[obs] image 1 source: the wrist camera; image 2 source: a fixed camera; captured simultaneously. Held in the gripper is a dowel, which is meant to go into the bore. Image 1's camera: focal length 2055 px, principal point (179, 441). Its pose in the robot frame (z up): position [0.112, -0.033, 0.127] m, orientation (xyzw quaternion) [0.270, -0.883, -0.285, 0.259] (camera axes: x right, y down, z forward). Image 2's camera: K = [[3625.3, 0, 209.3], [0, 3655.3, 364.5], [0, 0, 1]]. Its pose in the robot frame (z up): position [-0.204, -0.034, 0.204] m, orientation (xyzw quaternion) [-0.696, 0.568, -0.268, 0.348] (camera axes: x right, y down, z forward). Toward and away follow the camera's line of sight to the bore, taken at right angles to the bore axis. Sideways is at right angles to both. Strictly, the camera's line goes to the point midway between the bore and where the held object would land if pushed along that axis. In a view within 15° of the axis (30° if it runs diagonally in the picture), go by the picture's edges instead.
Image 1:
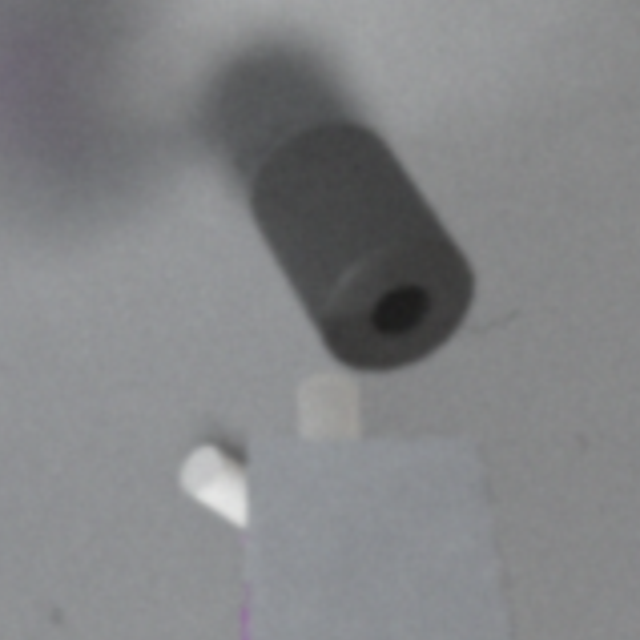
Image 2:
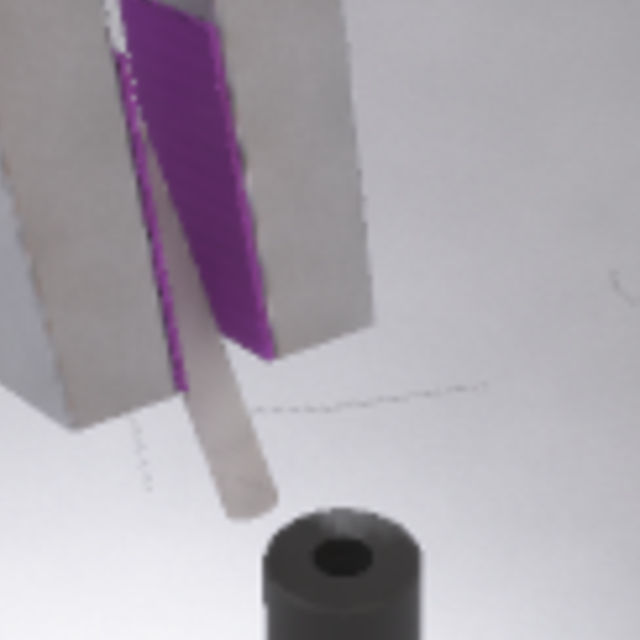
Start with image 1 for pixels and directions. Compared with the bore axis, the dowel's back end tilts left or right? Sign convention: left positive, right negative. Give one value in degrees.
+20
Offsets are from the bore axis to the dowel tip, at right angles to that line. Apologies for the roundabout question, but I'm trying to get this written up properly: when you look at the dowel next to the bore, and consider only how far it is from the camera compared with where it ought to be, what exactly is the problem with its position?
It's too far from the camera
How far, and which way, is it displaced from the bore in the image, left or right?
7.8 mm left
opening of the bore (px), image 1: (400, 310)
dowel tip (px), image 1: (327, 392)
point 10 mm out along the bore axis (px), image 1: (452, 393)
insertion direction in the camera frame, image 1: [-0.30, -0.64, 0.70]
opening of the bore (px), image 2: (342, 557)
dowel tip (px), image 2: (252, 505)
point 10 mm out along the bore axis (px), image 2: (342, 458)
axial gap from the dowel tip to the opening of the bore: 2.4 mm
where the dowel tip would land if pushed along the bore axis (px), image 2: (252, 528)
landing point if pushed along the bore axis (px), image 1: (316, 372)
